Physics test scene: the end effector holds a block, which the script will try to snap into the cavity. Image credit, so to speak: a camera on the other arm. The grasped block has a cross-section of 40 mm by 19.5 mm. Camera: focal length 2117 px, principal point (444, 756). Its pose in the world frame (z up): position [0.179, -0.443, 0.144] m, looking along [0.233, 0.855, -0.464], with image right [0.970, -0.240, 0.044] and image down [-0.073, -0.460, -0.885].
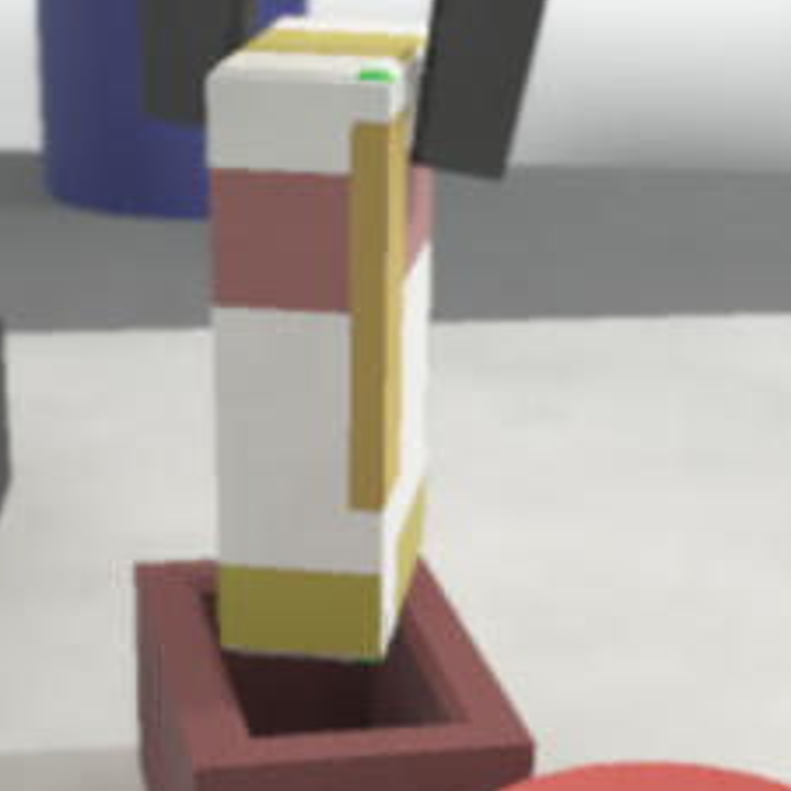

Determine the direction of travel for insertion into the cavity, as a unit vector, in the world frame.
[0.00, 0.00, -1.00]

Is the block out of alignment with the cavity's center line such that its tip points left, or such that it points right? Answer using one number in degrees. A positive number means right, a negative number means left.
1.0

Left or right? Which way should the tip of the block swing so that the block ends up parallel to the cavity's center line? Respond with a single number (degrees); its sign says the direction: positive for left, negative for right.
1.0

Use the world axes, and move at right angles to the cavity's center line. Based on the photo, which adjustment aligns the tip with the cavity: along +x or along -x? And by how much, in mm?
2.0 mm -x

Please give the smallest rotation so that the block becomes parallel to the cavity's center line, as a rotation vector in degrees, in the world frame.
[1, 1, 0]

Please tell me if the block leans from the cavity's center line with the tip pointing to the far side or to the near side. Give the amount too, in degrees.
1.1° to the near side

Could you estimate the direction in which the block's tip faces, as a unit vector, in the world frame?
[0.01, -0.02, -1.00]

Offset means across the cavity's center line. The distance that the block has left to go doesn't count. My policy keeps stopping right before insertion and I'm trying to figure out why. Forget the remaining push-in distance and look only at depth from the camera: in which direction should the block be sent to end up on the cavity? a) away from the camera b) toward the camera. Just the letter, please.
b

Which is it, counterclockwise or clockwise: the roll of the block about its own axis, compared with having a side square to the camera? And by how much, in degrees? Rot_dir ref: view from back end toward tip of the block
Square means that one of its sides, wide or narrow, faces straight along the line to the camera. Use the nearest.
9.4° clockwise

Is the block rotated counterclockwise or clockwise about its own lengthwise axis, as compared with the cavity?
clockwise
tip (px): (328, 596)
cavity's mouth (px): (319, 645)
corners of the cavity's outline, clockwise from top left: (197, 581), (376, 571), (456, 718), (251, 732)

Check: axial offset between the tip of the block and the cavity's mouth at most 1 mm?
no
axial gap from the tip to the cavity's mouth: 4.7 mm
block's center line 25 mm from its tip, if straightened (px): (332, 408)
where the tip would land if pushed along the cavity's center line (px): (327, 630)
